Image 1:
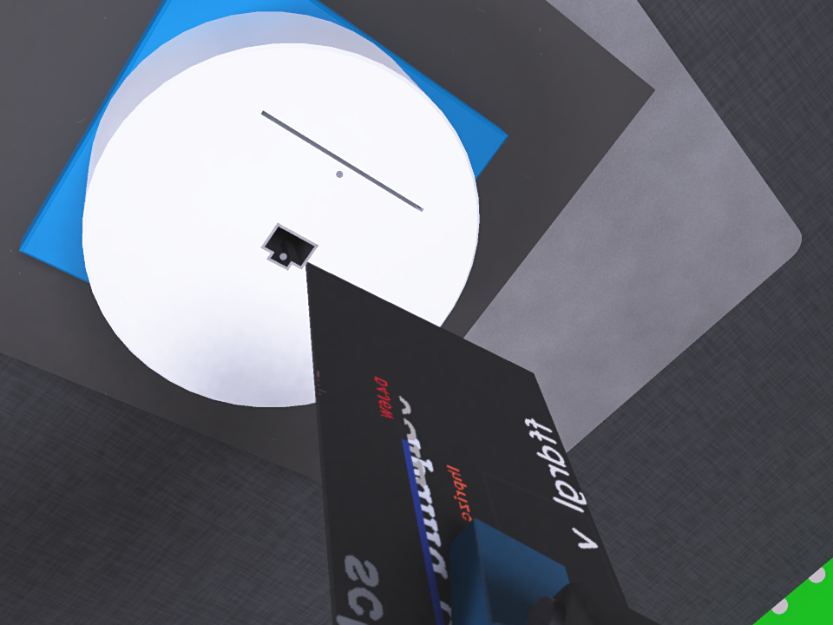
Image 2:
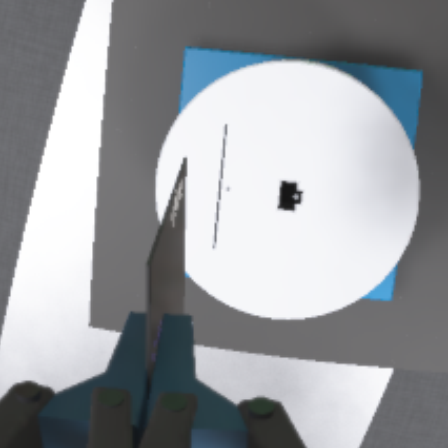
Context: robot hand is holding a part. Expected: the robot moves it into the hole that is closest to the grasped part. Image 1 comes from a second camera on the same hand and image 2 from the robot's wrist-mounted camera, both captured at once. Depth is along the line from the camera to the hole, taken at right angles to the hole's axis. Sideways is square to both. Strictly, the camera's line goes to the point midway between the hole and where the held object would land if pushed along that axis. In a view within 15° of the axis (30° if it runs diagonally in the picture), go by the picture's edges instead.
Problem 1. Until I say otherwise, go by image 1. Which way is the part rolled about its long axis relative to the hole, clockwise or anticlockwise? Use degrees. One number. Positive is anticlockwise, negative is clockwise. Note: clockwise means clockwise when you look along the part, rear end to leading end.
3

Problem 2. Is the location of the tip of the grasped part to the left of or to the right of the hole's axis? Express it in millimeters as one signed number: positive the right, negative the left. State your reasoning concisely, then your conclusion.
Leading end at (426, 321), hole at (346, 163)
Gap along the axis ≈ 86.1 mm
Pushed straight in, it lands at (342, 168)
Its miss has a component of 5.5 px to the left
Scale that way ≈ 3.66 px/mm
Offset = 5.5 / 3.66 = 1.5 mm
Final answer: -1.5

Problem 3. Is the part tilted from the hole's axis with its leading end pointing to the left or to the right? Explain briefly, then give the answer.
Leading end at (426, 321)
50 mm back along its center line: (474, 504)
If it were straight, that would be at (514, 483)
The difference has a component of 45.0 px to the left
At about 6.63 px/mm, that's 45.0 / 6.63 = 6.8 mm
Its rear end leans asin(6.8 / 50) = 8° that way, so its leading end points to the right
Final answer: Right

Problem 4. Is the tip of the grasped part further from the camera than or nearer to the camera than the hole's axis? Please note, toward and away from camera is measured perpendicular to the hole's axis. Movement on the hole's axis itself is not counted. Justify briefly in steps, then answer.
Image 1: leading end at (426, 321), hole at (346, 163)
Image 2: leading end at (183, 243), hole at (220, 187)
Let g be the gap along the axis, d the offset away from image 1's camera, and s the offset to the right in image 1
s ≈ -1.5 mm
In image 1 it looks 34.1 mm out along the axis: 0.39 g + 0.92 d + 0.01 s = 34.1
In image 2 it looks 20.1 mm out along the axis: 0.24 g - 0.97 d + 0.04 s = 20.1
Solving: g = 86.2 mm, d = 0.5 mm
Final answer: Further

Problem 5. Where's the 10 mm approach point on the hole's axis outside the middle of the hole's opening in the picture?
(353, 176)

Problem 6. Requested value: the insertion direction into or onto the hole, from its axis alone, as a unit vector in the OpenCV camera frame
[-0.26, -0.48, 0.84]

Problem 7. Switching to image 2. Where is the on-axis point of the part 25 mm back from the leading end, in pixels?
(176, 275)

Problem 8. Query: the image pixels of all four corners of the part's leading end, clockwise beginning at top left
(183, 161), (187, 161), (184, 320), (181, 319)

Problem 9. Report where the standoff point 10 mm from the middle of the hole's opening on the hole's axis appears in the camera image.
(216, 192)

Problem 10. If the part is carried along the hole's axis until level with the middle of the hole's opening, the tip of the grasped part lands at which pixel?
(223, 188)

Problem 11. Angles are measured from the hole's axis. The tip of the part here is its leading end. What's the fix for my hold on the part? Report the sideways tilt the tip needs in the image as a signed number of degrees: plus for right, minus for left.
7°

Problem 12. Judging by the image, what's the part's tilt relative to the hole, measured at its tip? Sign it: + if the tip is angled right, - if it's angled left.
-7°

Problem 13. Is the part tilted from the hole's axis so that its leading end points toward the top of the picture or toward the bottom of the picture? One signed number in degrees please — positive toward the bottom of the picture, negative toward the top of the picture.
-4

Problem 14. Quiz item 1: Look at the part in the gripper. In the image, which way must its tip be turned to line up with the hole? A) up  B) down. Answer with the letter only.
B
